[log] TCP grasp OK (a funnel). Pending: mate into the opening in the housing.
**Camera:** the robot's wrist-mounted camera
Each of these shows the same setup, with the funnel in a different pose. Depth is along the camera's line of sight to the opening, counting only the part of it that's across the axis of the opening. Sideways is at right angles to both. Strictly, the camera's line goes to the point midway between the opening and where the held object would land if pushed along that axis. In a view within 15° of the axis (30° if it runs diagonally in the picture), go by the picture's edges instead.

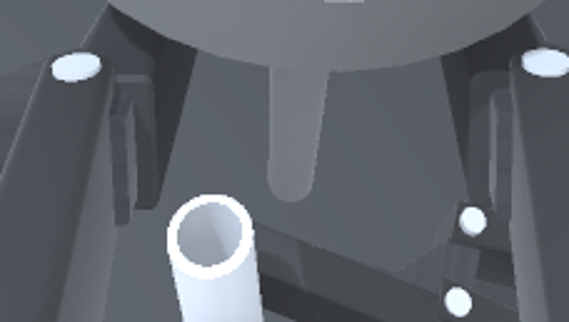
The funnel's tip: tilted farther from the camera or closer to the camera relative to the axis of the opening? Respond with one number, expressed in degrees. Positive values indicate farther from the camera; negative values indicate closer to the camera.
0

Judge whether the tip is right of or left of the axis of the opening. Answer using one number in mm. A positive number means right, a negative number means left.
13.2

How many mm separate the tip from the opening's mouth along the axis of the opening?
2.5 mm

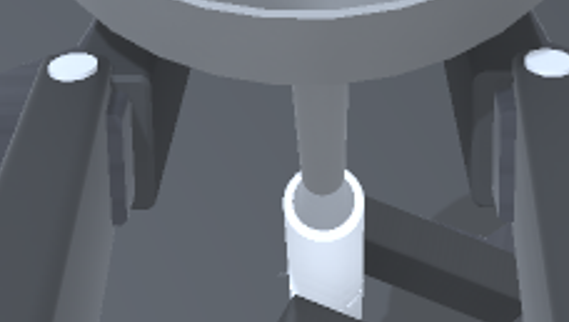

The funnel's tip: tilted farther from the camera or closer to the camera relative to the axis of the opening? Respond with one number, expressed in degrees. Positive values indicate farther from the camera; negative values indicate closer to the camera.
0

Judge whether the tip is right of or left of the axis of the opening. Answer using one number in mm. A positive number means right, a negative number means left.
0.0

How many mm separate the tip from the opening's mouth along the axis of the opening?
8.1 mm

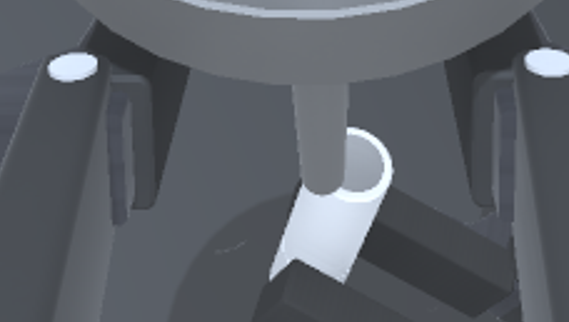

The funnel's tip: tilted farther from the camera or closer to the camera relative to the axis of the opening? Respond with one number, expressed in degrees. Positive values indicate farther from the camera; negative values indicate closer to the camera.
6

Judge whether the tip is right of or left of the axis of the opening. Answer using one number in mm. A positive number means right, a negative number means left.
-3.8

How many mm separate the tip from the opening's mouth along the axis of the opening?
1.8 mm

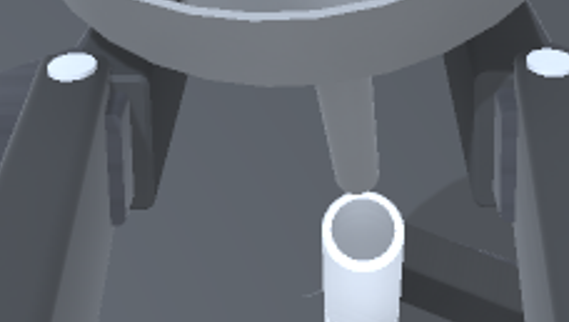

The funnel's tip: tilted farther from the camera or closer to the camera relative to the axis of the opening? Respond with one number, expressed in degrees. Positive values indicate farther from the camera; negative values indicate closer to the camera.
0

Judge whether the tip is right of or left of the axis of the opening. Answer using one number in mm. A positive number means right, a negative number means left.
-1.0

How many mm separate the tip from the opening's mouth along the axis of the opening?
8.5 mm

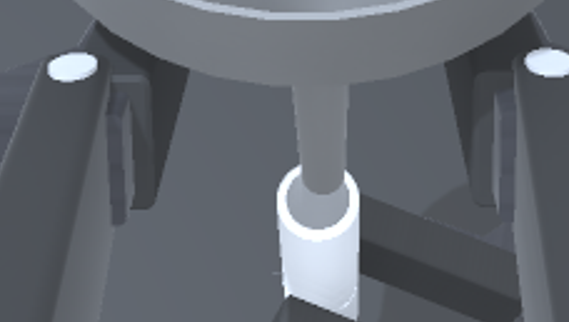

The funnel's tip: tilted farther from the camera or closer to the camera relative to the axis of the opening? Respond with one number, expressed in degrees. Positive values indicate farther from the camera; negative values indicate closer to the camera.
0

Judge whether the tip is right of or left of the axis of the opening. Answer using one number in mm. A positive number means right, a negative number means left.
0.9

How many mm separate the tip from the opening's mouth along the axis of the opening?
3.8 mm
